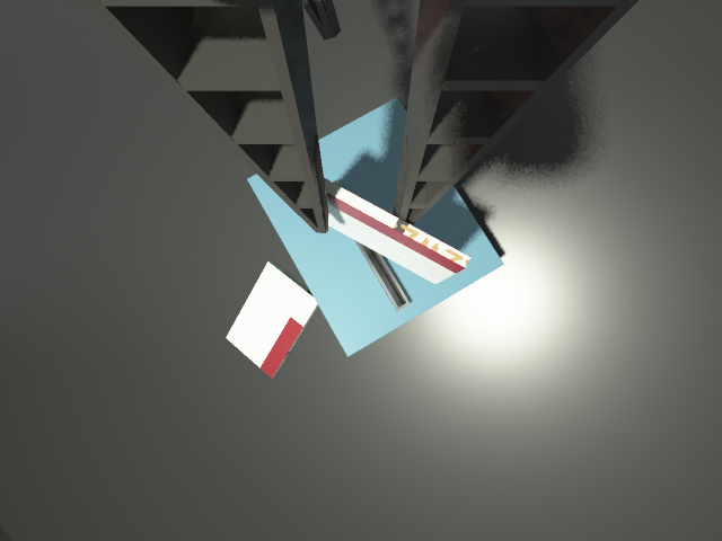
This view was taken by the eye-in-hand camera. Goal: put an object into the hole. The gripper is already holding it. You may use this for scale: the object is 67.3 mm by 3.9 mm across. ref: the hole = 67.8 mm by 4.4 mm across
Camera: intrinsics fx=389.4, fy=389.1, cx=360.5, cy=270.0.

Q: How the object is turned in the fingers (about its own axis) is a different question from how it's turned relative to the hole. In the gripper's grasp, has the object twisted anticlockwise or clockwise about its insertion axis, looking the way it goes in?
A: Clockwise
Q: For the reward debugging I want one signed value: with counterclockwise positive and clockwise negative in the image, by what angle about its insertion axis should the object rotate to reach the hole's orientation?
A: -31°
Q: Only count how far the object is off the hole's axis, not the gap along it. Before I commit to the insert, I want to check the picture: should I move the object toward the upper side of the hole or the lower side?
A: Move it toward the upper side in the picture.
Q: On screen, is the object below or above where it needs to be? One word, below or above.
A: below
